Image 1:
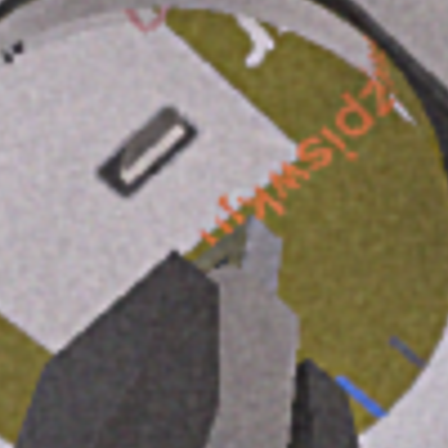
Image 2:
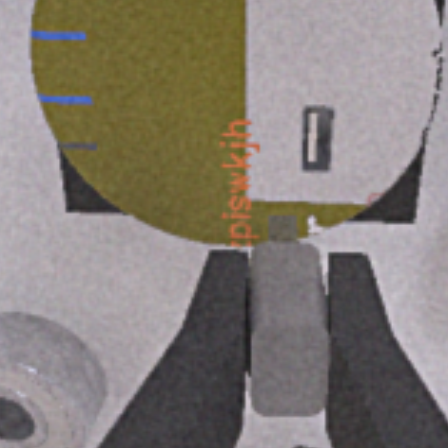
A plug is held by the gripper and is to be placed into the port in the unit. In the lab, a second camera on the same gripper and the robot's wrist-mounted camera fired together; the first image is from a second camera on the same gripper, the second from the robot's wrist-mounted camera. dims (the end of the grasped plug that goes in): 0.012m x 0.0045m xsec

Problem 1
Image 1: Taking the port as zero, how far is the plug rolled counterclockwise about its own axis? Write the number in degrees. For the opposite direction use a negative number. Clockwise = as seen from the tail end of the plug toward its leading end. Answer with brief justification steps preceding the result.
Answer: Across its leading end, its midline runs from (209, 246) to (241, 274)
Matched to the port, that would run from (209, 246) to (240, 274)
So it's rolled about 1° counterclockwise
Answer: +1
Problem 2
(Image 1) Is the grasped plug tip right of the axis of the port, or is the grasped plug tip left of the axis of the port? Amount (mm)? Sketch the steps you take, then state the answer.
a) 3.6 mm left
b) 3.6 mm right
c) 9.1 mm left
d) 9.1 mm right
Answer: Leading end at (225, 260), port at (146, 153)
Gap along the axis ≈ 24.7 mm
Pushed straight in, it lands at (225, 145)
Its miss has a component of 78.3 px right
Scale that way ≈ 8.59 px/mm
Offset = 78.3 / 8.59 = 9.1 mm
Answer: d
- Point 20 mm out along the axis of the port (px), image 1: (137, 244)
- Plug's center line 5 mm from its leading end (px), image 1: (220, 289)
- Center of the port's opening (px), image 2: (317, 140)
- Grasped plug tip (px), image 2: (281, 247)
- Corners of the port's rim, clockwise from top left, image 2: (304, 107), (333, 108), (329, 171), (301, 170)
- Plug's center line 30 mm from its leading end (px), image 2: (288, 355)
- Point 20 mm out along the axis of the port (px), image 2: (319, 195)
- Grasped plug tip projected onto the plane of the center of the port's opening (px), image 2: (284, 174)
